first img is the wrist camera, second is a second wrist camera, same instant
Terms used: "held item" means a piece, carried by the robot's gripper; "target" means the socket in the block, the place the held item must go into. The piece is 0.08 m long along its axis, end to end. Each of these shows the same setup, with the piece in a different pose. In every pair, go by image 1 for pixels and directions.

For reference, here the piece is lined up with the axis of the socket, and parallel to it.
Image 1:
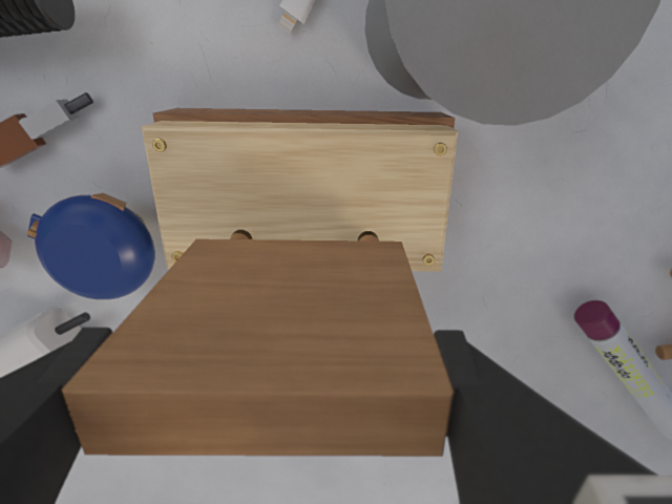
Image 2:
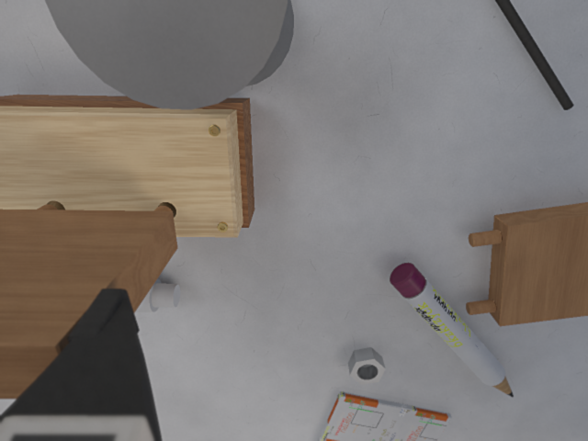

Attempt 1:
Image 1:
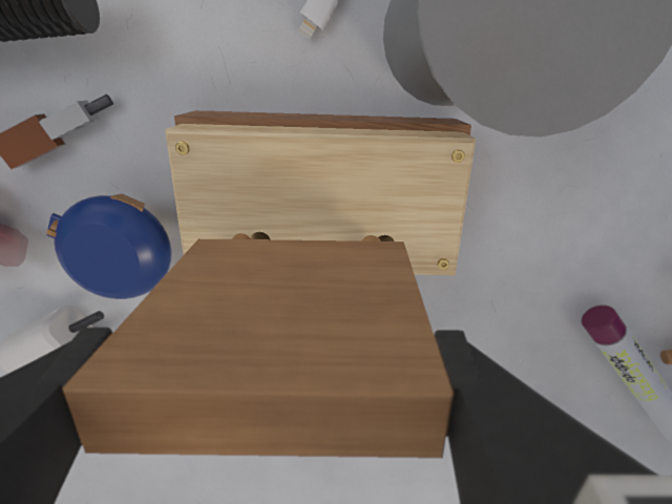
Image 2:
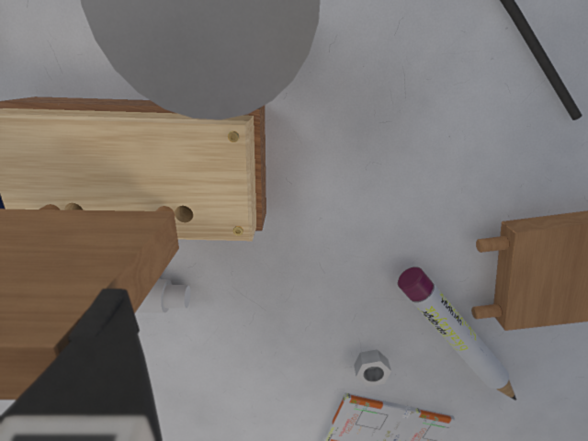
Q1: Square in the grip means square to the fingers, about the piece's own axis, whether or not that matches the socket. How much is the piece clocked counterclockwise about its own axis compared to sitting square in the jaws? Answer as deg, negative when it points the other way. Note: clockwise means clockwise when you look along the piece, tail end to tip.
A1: 0

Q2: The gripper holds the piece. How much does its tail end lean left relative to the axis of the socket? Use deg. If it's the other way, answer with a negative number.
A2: 1

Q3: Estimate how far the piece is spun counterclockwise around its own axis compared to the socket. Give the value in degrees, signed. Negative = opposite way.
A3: 1

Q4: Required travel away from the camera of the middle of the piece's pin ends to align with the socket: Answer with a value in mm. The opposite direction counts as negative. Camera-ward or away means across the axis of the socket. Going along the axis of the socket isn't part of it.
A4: 1

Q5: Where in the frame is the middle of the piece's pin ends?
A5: (306, 243)

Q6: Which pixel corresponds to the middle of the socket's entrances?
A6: (322, 243)

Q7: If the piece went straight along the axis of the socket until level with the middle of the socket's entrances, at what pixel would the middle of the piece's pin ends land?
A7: (307, 238)

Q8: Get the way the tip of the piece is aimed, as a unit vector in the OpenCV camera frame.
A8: [0.00, -0.41, 0.91]

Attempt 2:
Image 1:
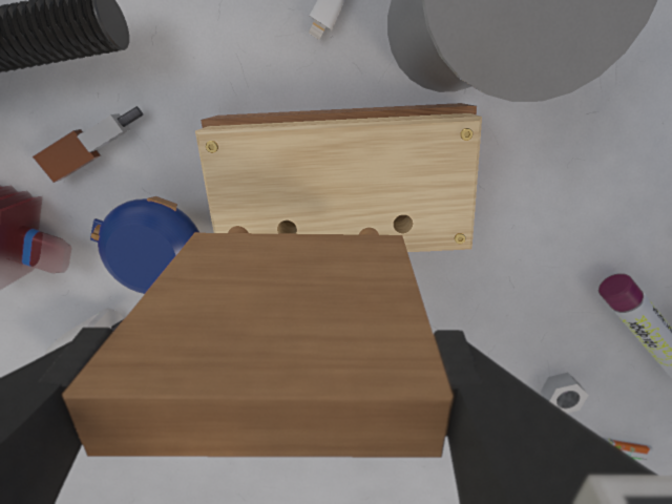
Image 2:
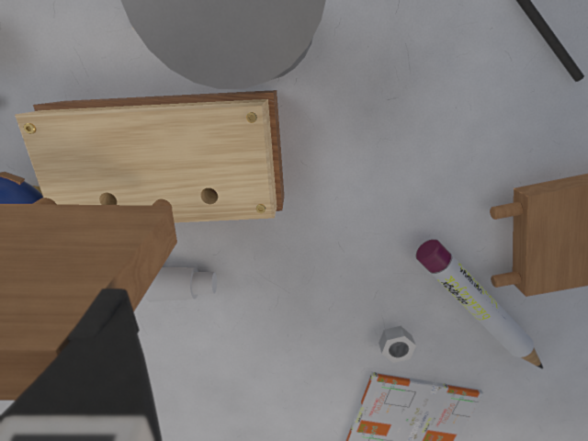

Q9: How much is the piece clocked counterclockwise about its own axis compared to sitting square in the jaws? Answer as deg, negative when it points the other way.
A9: 0

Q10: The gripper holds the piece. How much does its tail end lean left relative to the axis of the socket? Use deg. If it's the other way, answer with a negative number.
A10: -1

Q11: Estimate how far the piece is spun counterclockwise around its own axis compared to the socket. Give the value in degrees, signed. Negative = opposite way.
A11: -4

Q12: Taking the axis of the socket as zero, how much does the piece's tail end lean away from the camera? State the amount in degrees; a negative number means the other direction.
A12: 4

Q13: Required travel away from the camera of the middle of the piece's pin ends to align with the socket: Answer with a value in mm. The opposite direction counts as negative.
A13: 0

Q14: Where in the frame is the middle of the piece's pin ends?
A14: (304, 235)

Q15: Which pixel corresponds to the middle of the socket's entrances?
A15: (344, 226)

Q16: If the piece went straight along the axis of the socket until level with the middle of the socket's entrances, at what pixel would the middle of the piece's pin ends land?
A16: (308, 220)

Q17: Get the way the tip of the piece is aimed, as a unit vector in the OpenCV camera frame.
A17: [-0.01, -0.45, 0.89]
